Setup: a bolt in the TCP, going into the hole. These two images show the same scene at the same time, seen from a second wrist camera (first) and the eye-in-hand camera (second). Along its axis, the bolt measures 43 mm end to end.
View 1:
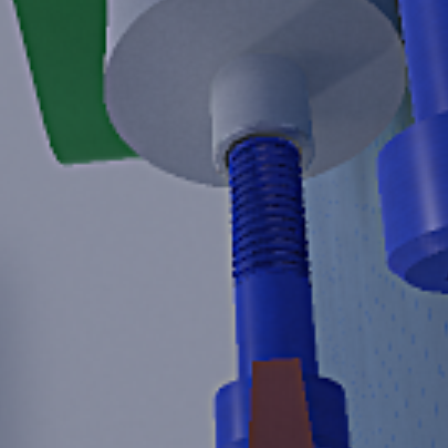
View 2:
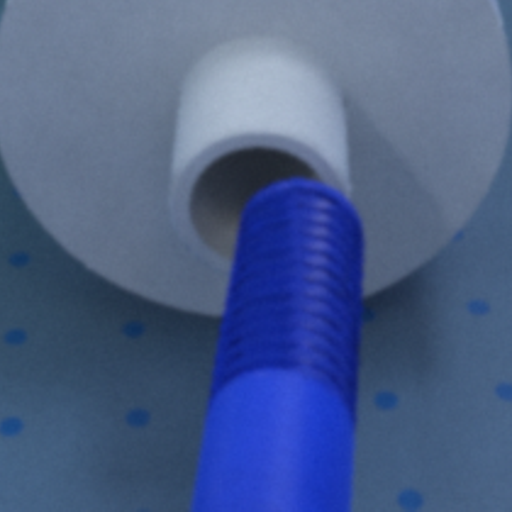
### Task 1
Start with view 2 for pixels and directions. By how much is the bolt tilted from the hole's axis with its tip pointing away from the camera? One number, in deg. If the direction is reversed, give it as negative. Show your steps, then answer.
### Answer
If it were straight, the bolt would be seen about 37° from end-on
It's seen about 37° from end-on
Its tail end leans 37 - 37 = 0°
Final answer: 0

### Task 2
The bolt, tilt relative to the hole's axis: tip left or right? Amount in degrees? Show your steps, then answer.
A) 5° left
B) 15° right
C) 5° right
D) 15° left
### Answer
Tip at [301, 231]
20 mm back along its center line: [280, 425]
If it were straight, that would be at [305, 429]
The difference has a component of 24.7 px left
At about 15.36 px/mm, that's 24.7 / 15.36 = 1.6 mm
Its tail end leans asin(1.6 / 20) = 5° that way, so its tip points right
Final answer: C

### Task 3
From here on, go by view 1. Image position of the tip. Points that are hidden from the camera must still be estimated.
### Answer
[264, 156]

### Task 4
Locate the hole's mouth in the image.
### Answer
[263, 157]

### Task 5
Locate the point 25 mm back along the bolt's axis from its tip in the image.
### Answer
[274, 321]

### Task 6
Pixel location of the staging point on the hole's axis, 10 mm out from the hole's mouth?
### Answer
[267, 214]

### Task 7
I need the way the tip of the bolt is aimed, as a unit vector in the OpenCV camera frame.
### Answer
[0.01, -0.87, 0.49]

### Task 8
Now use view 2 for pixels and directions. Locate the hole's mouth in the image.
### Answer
[259, 207]

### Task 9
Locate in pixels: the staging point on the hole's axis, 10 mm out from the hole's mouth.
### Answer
[257, 293]

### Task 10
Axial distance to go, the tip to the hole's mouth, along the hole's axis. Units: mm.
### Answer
2.6 mm

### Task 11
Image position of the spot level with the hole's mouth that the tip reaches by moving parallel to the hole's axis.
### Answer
[301, 209]

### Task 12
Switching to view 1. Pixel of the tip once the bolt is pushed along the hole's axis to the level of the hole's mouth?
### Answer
[263, 142]
